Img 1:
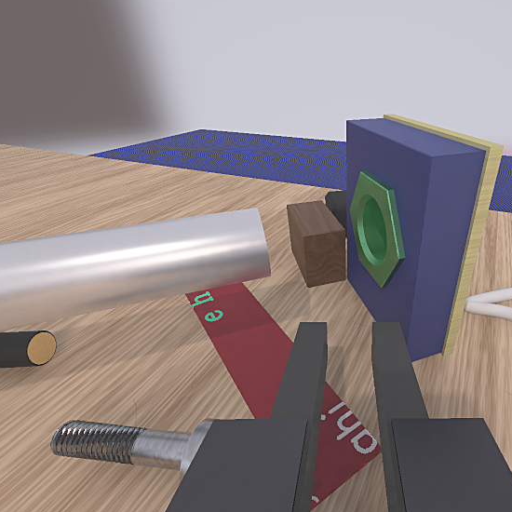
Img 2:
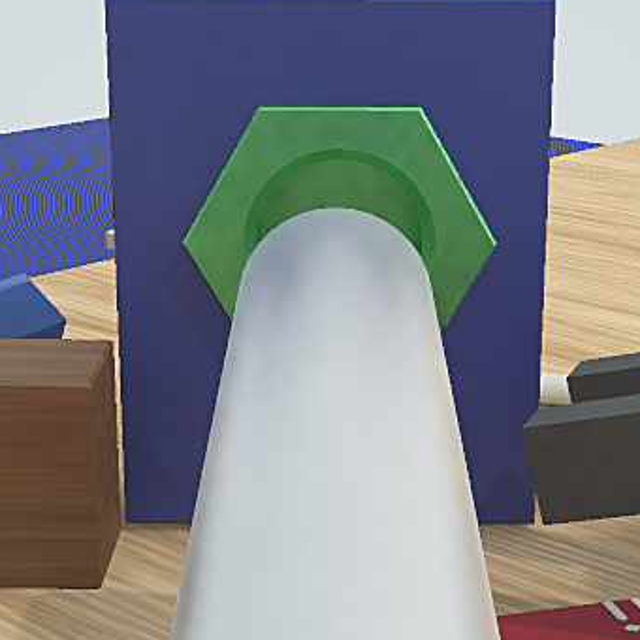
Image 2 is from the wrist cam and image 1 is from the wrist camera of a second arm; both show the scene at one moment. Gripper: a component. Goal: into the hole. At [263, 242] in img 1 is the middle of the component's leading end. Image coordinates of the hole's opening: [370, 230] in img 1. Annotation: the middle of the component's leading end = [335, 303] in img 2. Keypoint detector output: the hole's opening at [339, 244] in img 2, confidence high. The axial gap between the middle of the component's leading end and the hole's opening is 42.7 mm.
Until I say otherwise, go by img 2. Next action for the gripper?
Move the component 0.06 cm to the right and 0.24 cm toward the bottom of the picture. Then push it straight in.
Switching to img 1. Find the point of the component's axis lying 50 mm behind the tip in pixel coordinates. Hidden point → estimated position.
[103, 269]
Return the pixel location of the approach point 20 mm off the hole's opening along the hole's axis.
[323, 238]
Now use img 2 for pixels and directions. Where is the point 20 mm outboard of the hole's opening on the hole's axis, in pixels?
[339, 277]
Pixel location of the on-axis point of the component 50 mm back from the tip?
[335, 431]
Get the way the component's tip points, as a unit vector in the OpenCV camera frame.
[-0.01, -0.33, 0.94]
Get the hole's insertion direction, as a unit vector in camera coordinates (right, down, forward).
[-0.01, -0.33, 0.94]
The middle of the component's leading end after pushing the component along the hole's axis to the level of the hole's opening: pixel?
[335, 229]
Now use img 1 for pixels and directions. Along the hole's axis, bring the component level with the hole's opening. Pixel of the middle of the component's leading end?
[370, 224]
